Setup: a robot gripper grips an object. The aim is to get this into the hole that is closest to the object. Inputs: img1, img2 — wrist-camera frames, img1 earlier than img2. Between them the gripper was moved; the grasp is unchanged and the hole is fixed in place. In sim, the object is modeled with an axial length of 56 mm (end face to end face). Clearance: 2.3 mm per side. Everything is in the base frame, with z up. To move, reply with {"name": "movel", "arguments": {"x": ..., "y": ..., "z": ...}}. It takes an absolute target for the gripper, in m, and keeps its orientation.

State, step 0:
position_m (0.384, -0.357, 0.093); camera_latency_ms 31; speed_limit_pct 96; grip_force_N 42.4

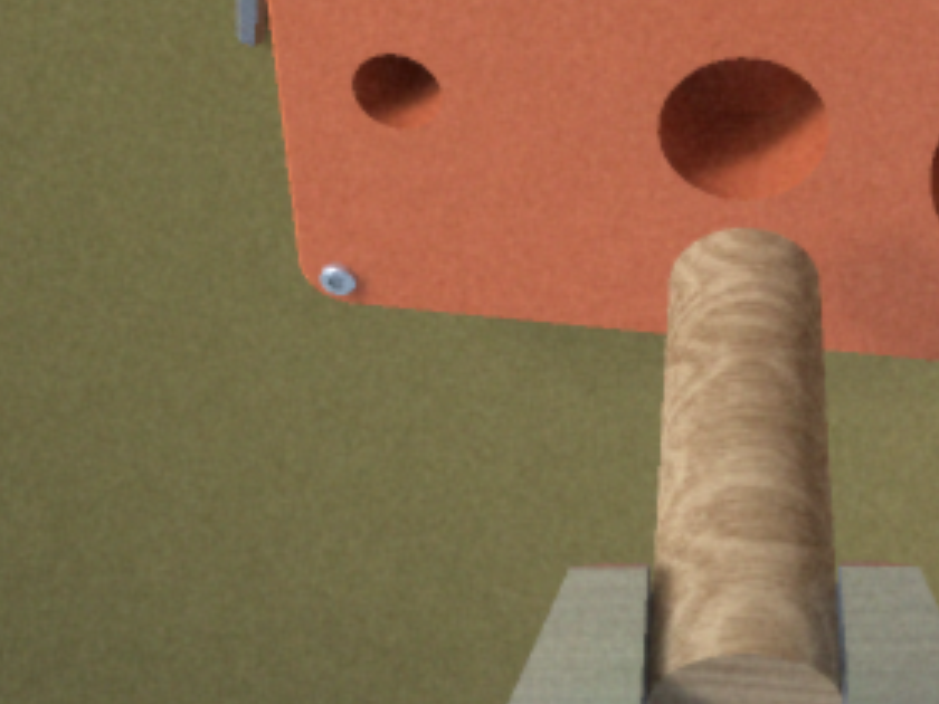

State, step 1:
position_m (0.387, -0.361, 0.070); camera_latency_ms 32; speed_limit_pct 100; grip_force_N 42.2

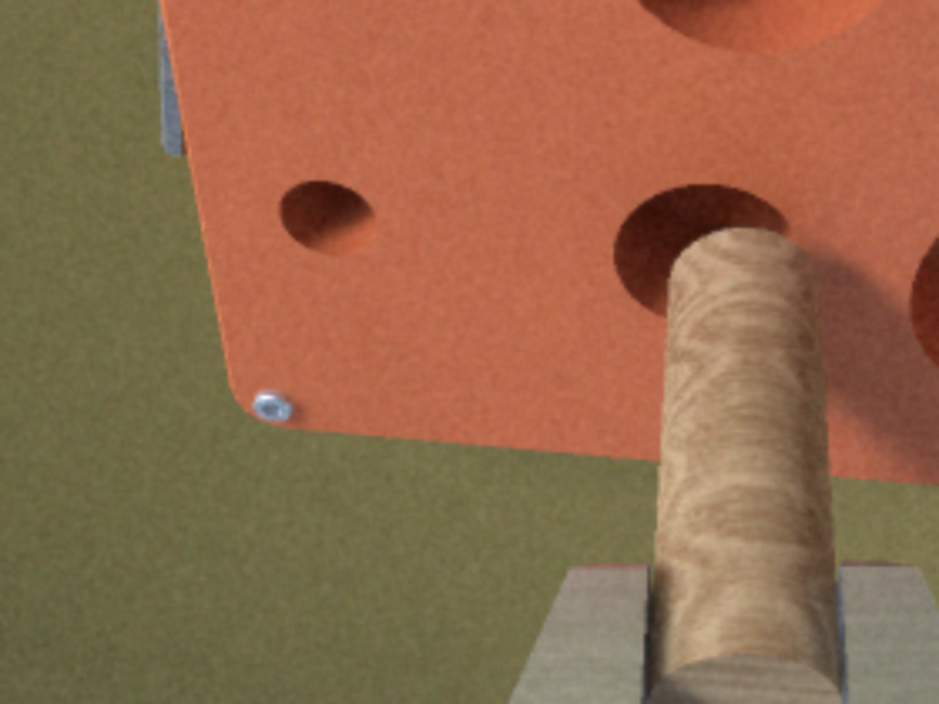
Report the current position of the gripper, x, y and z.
(0.387, -0.361, 0.070)
